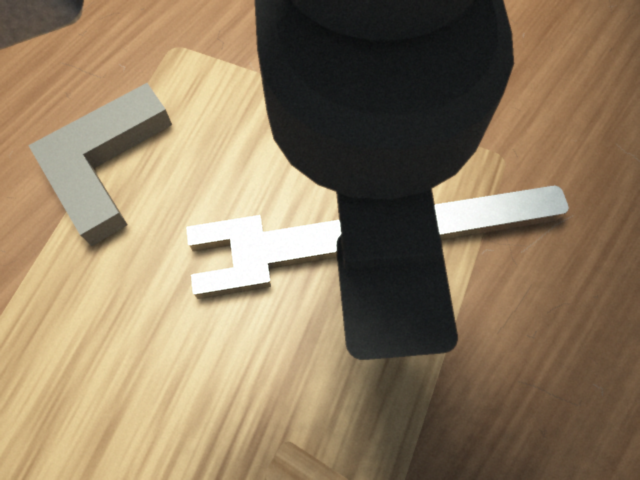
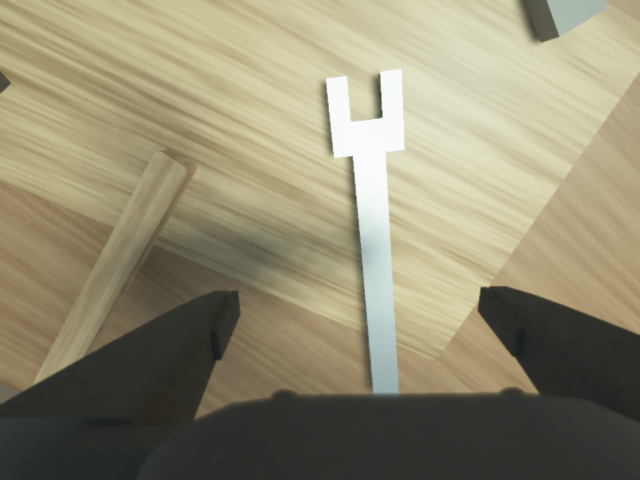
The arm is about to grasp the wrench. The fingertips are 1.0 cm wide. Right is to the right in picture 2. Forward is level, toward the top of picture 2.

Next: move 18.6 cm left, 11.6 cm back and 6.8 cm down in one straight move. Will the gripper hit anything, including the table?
No.

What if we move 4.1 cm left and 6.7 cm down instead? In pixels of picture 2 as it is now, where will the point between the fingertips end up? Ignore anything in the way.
[269, 237]

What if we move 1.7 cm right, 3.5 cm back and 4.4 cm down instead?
[382, 319]

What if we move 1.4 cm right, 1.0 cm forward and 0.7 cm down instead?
[397, 266]

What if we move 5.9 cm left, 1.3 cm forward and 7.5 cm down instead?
[236, 208]

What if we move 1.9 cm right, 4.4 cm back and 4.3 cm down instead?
[385, 337]

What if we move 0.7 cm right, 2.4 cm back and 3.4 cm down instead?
[364, 311]

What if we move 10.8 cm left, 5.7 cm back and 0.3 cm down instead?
[92, 417]
